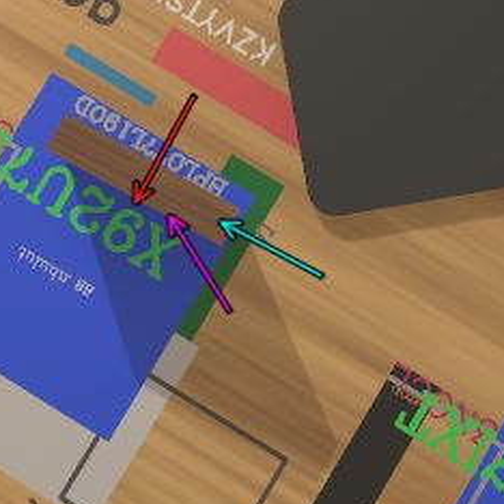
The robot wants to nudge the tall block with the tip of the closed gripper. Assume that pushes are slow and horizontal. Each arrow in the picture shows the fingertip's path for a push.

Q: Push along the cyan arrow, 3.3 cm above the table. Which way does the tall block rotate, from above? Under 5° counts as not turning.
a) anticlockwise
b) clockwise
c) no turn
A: c
